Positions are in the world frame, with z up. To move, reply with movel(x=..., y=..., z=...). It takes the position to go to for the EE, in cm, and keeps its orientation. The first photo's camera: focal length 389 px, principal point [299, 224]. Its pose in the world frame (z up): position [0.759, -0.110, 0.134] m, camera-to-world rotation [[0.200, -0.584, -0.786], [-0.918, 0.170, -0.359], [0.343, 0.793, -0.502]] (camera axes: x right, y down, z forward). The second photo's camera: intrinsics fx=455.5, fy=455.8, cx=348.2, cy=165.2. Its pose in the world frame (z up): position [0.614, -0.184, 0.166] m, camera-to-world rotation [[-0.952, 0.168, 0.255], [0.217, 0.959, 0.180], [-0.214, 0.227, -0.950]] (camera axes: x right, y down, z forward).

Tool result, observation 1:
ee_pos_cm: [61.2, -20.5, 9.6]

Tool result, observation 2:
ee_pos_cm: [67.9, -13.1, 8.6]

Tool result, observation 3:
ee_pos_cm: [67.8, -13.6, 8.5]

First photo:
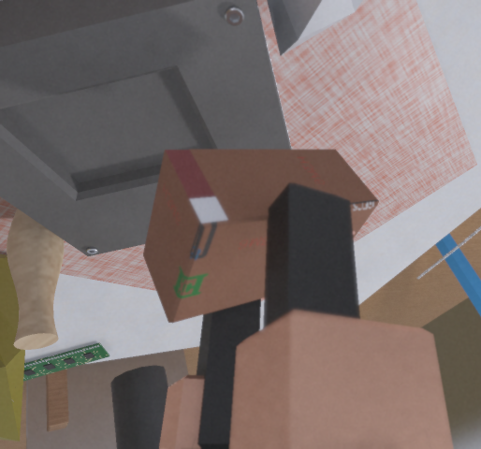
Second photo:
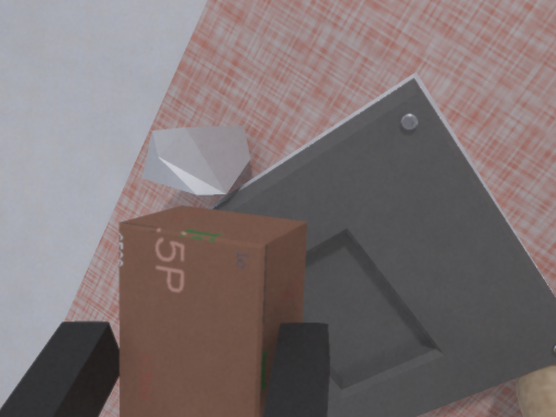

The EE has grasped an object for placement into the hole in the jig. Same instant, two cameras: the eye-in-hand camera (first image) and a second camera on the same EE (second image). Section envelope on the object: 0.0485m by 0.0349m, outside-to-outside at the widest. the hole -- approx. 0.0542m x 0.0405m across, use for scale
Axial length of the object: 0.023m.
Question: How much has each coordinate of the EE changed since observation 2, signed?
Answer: [-0.1, -0.5, -0.1]
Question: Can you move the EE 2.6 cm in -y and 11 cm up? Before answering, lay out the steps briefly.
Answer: Now at [67.8, -13.6, 8.5]
Move by [0.0, -2.6, 11.0]
x: 67.8 + 0.0 = 67.8
y: -13.6 - 2.6 = -16.2
z: 8.5 + 11.0 = 19.5
=> movel(x=67.8, y=-16.2, z=19.5)
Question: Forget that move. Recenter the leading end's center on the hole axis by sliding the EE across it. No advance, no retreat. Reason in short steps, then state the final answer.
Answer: Now at [67.8, -13.6, 8.5]
Move by [-1.4, 3.5, -0.7]
x: 67.8 - 1.4 = 66.4
y: -13.6 + 3.5 = -10.1
z: 8.5 - 0.7 = 7.8
=> movel(x=66.4, y=-10.1, z=7.8)
